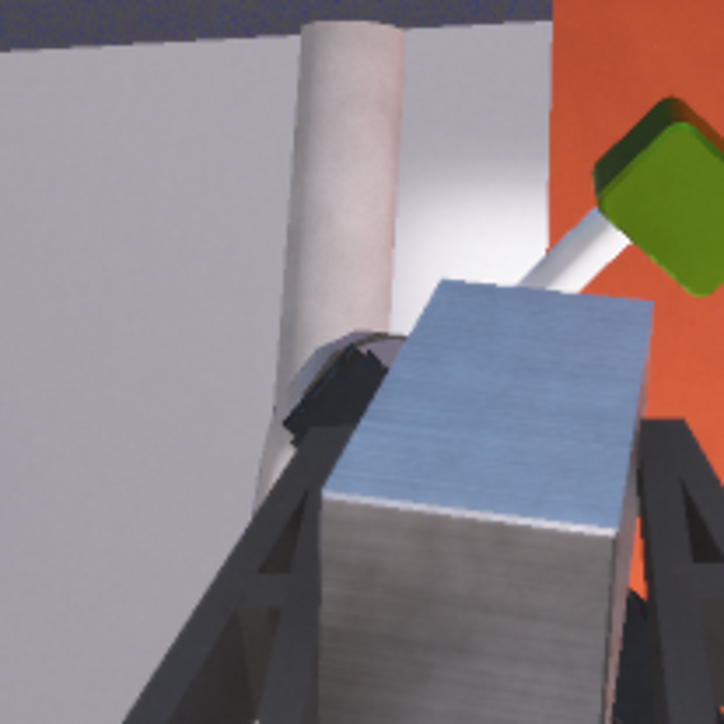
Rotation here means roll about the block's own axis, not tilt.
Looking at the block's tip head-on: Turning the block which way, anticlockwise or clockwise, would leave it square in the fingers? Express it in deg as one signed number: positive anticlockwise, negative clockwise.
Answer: -5
